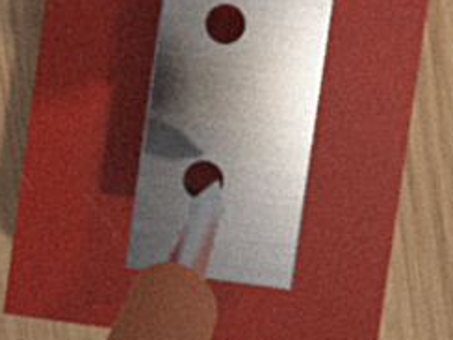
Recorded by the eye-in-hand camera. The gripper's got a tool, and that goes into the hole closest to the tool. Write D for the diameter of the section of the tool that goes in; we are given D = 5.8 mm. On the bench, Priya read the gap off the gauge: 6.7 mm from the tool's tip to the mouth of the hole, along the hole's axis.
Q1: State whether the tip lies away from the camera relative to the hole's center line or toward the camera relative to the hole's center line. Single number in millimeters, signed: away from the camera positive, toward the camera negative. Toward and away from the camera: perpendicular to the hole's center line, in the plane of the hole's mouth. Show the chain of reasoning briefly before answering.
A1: Tip at (217, 183), hole at (203, 180)
Gap along the axis ≈ 6.7 mm
Pushed straight in, it lands at (215, 166)
Its miss has a component of 12.5 px toward the camera
Scale that way ≈ 5.52 px/mm
Offset = 12.5 / 5.52 = 2.3 mm
Answer: -2.3
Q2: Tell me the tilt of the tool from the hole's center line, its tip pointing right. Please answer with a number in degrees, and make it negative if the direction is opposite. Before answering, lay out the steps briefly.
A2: Tip at (217, 183)
30 mm back along its center line: (171, 307)
If it were straight, that would be at (229, 289)
The difference has a component of 59.5 px left
At about 8.01 px/mm, that's 59.5 / 8.01 = 7.4 mm
Its back end leans asin(7.4 / 30) = 14° that way, so its tip points right
Answer: 14
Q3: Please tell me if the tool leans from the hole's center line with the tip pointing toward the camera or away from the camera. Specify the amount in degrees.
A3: Toward, 4 degrees
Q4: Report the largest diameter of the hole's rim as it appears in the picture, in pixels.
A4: 41 px
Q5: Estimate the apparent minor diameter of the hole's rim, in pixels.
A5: 40 px
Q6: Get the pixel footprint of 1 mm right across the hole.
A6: 5.6
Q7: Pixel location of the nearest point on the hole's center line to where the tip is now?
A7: (204, 197)
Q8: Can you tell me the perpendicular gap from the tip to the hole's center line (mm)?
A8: 3.3 mm
